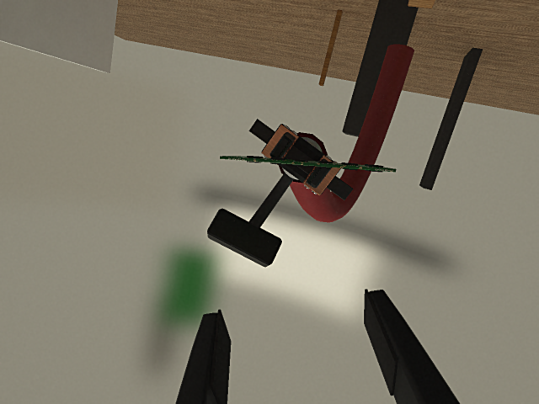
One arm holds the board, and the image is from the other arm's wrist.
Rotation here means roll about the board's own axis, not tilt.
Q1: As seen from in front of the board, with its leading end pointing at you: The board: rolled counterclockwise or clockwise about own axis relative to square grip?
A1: counterclockwise
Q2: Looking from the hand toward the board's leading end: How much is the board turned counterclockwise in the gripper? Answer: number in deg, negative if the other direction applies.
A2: -32
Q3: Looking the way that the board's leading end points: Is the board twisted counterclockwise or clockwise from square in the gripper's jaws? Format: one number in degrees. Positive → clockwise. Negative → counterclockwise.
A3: 32
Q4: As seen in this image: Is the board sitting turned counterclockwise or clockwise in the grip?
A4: counterclockwise
